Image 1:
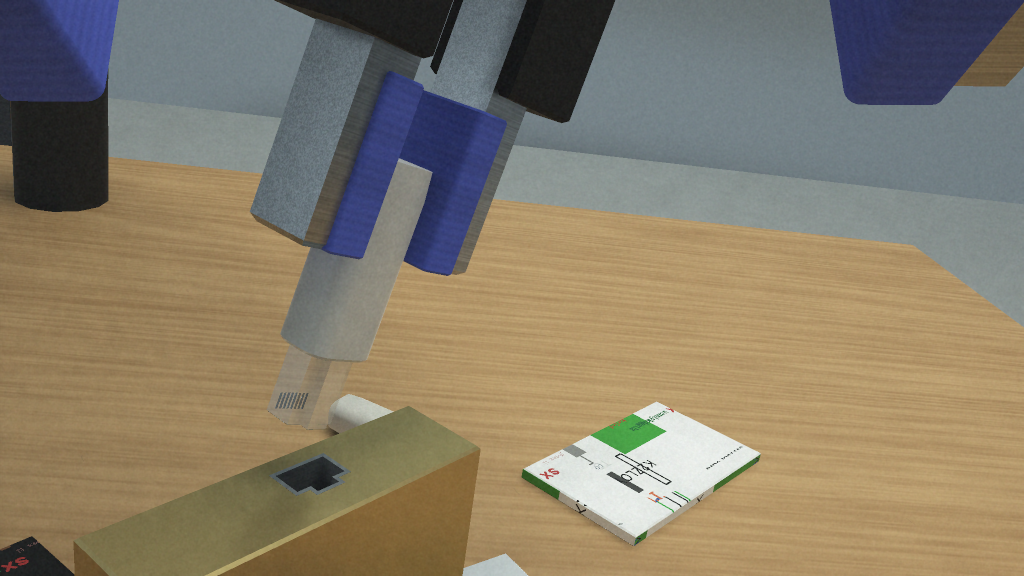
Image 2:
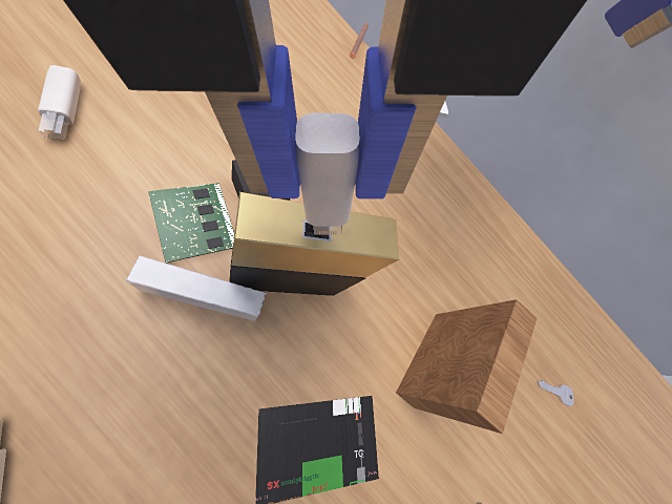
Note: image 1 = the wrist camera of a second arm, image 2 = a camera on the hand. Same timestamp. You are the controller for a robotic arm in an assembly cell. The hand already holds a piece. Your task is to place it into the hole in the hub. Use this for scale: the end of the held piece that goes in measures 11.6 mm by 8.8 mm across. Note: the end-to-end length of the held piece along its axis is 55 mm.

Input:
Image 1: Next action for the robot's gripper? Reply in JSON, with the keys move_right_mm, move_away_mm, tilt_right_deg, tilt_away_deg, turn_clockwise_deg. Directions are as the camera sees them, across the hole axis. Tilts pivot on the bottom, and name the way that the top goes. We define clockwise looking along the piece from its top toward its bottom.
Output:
{"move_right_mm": 3.1, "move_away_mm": -1.7, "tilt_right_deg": -15, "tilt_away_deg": -11, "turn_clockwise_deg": 0}

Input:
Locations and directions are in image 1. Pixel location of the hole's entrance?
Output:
[310, 473]

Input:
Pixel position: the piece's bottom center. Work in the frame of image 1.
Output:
[298, 418]

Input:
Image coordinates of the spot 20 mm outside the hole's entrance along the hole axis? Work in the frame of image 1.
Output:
[316, 386]

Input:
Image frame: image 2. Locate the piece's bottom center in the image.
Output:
[327, 228]

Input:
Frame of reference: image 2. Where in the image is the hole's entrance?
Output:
[317, 231]

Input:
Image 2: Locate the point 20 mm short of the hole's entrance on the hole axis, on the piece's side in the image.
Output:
[331, 212]

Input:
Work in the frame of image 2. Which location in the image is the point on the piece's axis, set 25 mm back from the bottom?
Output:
[327, 196]

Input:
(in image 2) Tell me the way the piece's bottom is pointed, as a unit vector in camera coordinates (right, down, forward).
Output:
[-0.03, 0.36, 0.93]

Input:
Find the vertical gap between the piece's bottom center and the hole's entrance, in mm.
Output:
11.8

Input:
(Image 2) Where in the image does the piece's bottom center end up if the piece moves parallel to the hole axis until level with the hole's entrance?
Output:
[319, 237]

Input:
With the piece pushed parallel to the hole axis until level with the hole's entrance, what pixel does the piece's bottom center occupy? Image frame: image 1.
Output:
[295, 468]
